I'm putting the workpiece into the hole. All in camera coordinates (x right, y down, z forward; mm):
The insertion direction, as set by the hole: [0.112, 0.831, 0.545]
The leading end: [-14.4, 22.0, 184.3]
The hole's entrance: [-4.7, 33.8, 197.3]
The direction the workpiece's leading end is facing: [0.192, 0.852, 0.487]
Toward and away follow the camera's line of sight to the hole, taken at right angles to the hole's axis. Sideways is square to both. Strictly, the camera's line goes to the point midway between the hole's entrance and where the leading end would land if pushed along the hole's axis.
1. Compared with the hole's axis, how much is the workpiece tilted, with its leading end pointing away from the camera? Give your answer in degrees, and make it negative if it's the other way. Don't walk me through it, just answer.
-4
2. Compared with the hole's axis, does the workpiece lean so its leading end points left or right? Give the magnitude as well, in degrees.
Right, 4°
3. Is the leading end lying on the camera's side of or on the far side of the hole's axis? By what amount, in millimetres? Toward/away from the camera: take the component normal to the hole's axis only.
Camera's side, 3.1 mm
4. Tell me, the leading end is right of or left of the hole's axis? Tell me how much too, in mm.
Left, 8.3 mm
